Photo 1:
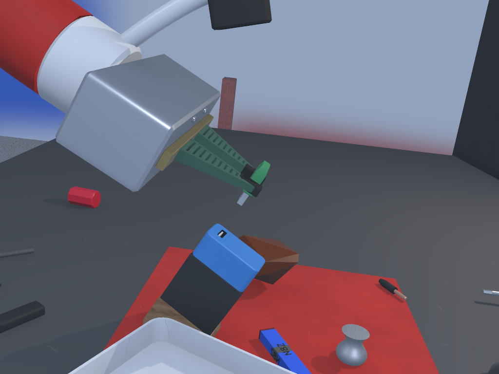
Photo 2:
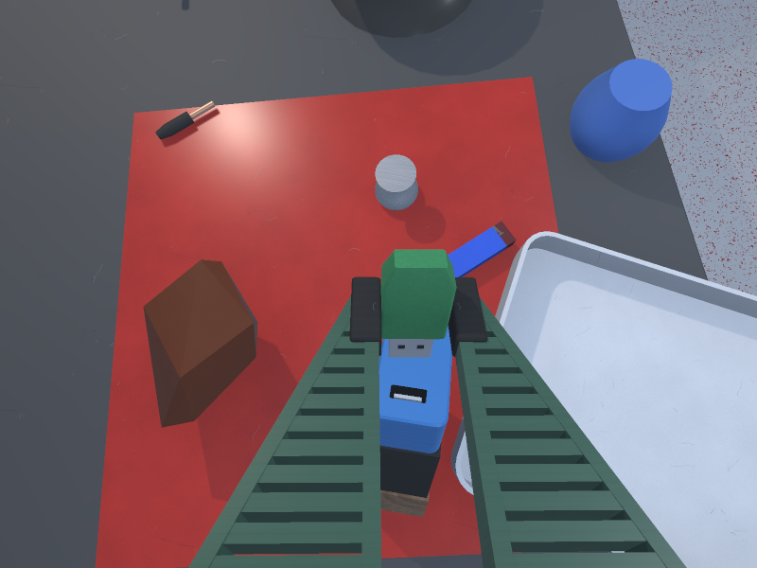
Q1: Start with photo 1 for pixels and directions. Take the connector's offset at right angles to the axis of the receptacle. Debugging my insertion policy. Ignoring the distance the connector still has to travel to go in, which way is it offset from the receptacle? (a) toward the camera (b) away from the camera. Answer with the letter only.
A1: b

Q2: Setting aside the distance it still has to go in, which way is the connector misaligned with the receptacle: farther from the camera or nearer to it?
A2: Farther

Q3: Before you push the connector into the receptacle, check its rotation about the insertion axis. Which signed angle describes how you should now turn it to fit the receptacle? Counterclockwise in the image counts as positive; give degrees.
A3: -10°

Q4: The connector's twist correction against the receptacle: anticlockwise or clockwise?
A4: The twist correction is clockwise.

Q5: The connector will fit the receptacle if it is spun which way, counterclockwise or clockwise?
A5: clockwise

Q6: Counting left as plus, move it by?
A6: -3 mm

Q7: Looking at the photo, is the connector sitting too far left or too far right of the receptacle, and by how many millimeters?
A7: Too far left, 3 mm
